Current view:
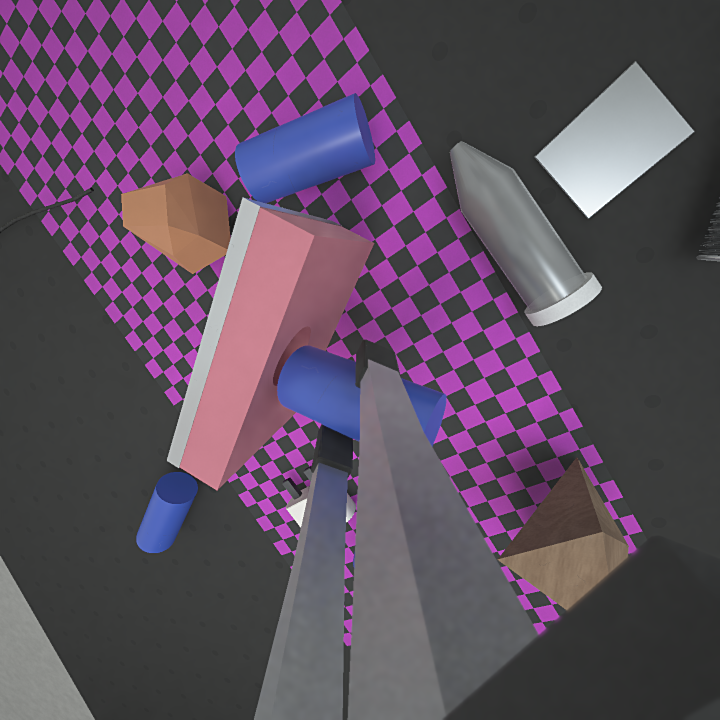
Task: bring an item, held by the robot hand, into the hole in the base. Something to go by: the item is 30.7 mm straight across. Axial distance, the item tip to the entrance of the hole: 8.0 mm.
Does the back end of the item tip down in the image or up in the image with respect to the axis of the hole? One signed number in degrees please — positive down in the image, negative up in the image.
-7
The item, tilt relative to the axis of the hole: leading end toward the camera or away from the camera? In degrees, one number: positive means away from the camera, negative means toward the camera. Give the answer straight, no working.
20
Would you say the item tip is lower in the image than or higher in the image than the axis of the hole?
Lower
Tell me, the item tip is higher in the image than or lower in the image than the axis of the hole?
Lower
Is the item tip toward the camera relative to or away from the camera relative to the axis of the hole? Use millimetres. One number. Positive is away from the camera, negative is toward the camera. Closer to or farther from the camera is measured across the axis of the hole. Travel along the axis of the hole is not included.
-0.3
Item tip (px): [300, 376]
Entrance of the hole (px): [292, 356]
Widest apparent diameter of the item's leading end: 66 px
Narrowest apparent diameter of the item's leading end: 36 px
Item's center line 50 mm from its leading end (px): [397, 416]
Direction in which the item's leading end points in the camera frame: [-0.86, -0.30, 0.41]
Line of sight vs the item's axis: 58°
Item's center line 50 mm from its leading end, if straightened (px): [394, 430]
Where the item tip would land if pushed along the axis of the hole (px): [285, 368]
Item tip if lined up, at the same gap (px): [307, 364]
